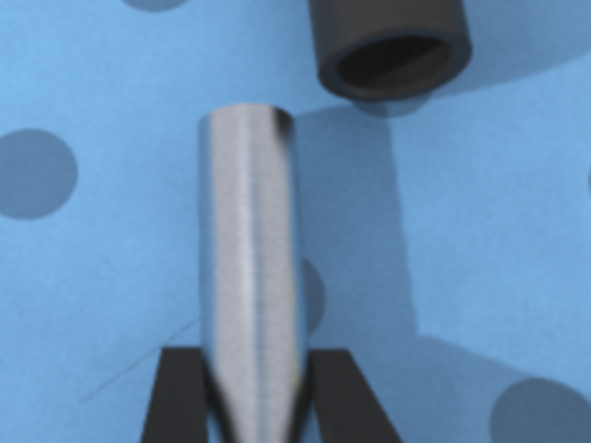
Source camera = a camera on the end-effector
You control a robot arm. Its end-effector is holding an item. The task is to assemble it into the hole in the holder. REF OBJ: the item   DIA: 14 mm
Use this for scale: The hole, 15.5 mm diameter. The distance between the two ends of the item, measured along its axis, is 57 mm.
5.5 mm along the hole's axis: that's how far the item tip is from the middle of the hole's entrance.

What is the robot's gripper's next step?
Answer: Tilt the item's rear end 3 deg right and 2 deg to the far side, pivoting on its tip. Move the item 21 mm right and 1 mm to the near side. Then slide it straight in.
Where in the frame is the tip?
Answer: [246, 127]
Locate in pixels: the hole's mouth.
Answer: [394, 68]
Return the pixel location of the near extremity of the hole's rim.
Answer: [394, 40]
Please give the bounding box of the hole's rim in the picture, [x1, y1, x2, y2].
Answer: [338, 39, 451, 94]
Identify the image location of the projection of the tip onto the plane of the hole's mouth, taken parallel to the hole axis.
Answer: [242, 93]
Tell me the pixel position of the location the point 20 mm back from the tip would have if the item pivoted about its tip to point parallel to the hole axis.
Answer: [258, 259]
